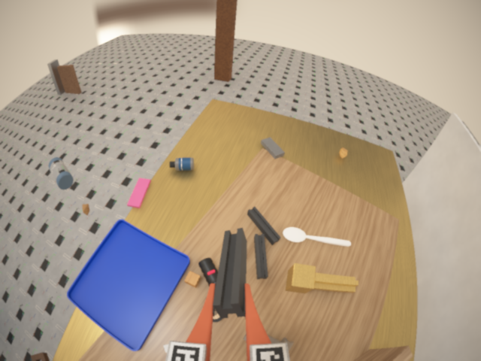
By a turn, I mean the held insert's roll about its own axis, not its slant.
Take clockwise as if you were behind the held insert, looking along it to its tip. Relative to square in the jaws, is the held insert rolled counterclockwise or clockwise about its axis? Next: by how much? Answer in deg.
16° counterclockwise

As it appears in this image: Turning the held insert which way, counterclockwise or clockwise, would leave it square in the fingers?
clockwise
